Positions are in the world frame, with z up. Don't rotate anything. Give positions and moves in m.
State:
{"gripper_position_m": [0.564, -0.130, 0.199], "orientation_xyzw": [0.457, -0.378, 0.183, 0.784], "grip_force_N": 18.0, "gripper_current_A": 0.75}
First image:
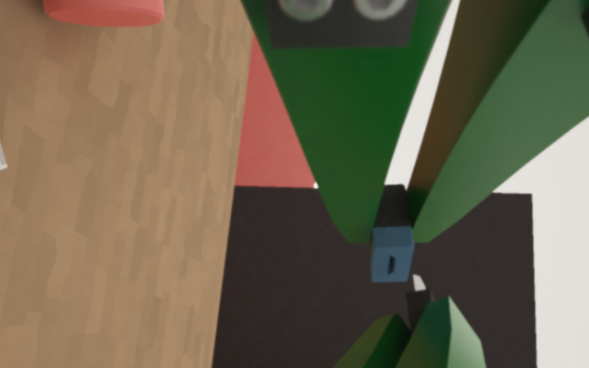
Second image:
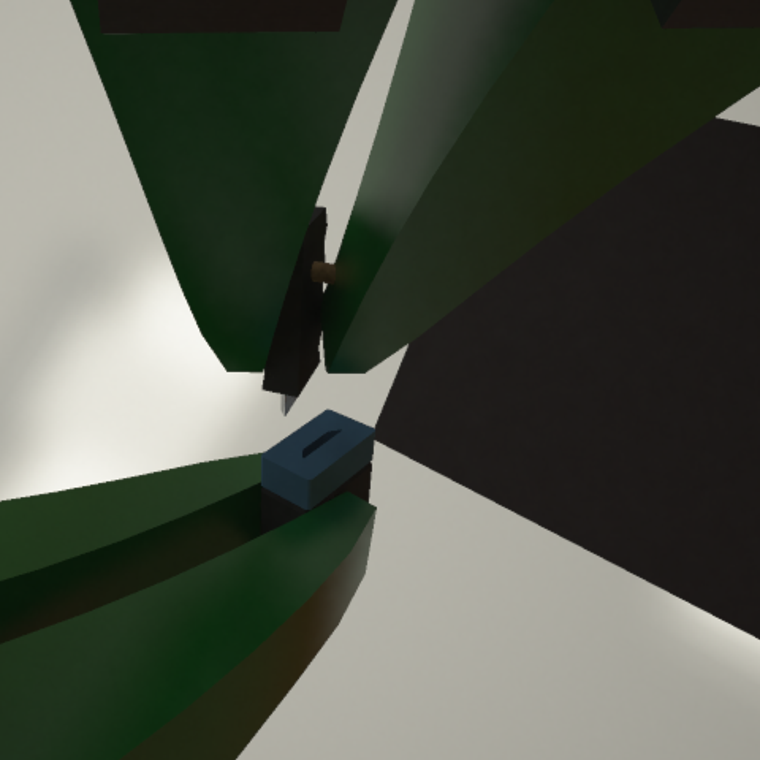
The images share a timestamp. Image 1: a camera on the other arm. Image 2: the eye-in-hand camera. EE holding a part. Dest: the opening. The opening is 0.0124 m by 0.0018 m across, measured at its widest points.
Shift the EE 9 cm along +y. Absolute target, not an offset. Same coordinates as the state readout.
[0.564, -0.040, 0.199]
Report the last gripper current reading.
0.75 A
